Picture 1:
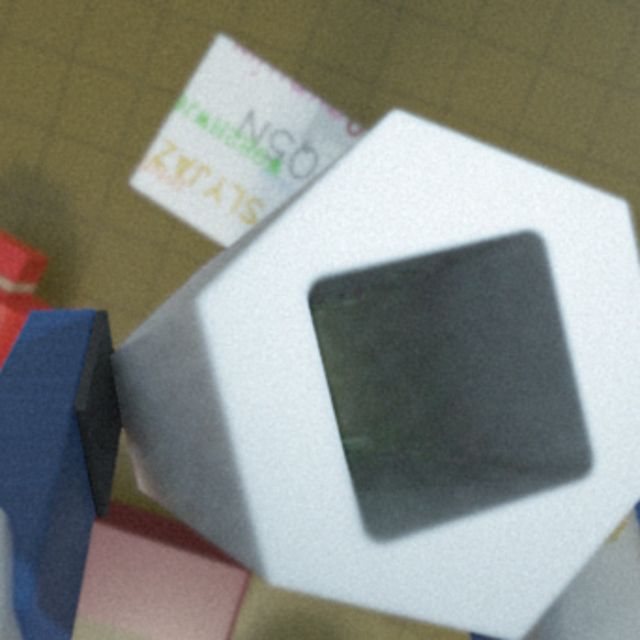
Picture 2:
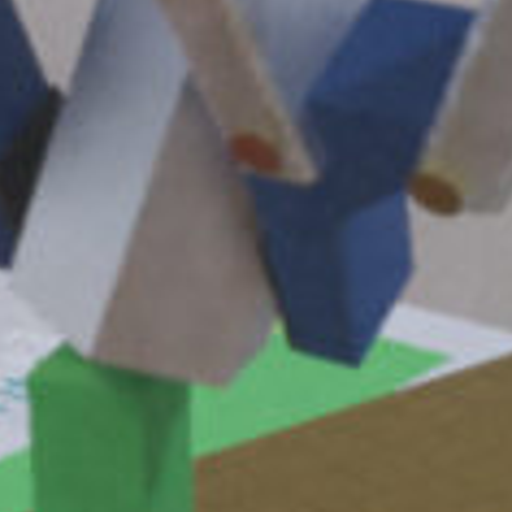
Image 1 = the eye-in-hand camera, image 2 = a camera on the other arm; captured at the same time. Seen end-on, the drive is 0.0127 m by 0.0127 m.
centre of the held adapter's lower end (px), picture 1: [232, 396]
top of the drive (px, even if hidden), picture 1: [195, 384]
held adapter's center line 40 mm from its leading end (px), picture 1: [388, 386]
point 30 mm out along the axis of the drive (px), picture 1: [138, 425]
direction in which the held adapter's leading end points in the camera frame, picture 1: [-0.27, -0.01, 0.96]
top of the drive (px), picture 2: [109, 347]
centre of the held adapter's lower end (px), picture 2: [140, 318]
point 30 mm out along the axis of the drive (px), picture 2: [98, 39]
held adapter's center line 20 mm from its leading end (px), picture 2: [206, 128]
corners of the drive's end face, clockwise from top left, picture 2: [36, 360], [80, 323], [178, 335], [139, 373]
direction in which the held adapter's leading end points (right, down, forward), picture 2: [-0.35, 0.83, 0.44]
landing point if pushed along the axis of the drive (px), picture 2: [141, 358]
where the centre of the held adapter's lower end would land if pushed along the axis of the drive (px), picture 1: [235, 391]
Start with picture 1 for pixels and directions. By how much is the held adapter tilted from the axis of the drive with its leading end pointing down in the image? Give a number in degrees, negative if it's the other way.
7
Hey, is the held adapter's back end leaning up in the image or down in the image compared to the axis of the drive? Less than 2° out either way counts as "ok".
up
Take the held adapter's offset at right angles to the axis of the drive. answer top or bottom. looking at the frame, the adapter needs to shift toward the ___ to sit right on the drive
top
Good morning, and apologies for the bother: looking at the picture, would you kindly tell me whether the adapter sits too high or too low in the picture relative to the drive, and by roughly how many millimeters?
Too low, by 0.7 mm
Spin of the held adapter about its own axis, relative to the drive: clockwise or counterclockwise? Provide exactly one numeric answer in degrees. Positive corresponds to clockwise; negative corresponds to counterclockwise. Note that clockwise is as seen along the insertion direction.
0
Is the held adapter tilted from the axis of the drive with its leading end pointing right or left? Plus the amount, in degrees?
left, 18°
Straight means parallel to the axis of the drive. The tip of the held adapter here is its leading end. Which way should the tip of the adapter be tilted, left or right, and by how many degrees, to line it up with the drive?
Right, 18 degrees
